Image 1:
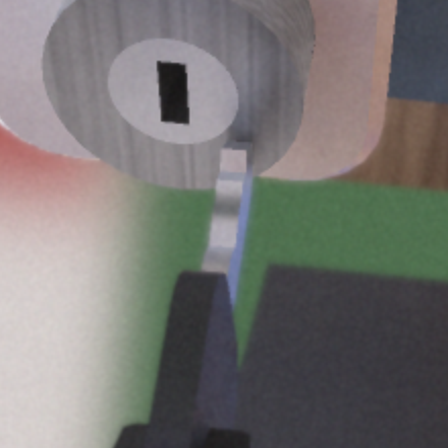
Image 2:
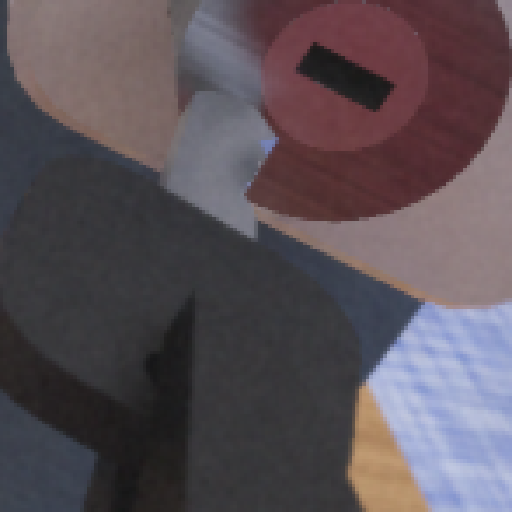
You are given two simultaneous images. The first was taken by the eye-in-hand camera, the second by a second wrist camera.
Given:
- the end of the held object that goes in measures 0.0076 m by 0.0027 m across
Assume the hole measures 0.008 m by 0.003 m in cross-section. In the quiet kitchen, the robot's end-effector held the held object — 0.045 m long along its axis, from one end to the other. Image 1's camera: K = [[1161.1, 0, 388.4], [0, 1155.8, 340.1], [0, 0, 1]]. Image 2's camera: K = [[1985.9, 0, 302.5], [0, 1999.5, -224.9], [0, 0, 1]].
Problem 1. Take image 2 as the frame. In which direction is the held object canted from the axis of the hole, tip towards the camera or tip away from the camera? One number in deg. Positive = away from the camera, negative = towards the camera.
+8

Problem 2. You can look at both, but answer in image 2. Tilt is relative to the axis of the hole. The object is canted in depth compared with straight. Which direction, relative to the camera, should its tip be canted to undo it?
Toward the camera

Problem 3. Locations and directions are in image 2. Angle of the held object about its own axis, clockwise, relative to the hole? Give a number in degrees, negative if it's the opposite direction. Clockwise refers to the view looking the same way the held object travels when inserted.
-2

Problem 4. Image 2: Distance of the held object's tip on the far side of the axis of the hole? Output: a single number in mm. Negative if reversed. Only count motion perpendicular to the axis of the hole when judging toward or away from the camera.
+1

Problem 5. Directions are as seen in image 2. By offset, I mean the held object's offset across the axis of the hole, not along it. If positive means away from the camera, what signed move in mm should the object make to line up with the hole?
-1 mm

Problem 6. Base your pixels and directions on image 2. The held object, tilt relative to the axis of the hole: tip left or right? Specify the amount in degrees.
9° right

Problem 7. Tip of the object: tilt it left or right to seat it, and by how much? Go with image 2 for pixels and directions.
Left by 9°

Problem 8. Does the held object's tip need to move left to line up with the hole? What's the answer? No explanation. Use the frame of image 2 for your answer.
No

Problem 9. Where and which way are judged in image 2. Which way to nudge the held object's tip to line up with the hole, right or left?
Right
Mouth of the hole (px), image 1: [173, 93]
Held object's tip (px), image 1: [240, 148]
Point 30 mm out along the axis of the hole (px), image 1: [113, 306]
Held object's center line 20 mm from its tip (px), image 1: [214, 307]
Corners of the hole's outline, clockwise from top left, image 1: [156, 60], [186, 63], [189, 124], [161, 121]
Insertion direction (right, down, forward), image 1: [0.06, -0.76, 0.64]
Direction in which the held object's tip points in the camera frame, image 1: [0.07, -0.88, 0.47]
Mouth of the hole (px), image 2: [345, 77]
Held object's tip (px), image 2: [233, 112]
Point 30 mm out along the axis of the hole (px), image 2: [399, 308]
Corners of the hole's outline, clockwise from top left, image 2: [313, 41], [396, 84], [375, 113], [293, 70]
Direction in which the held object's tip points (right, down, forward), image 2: [0.08, -0.26, 0.96]
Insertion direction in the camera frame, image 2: [-0.10, -0.37, 0.92]
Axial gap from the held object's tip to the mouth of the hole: 0 mm
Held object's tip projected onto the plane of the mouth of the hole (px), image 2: [233, 110]
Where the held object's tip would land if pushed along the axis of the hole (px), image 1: [240, 145]

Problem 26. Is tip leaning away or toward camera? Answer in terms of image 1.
toward

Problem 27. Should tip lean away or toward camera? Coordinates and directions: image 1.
away
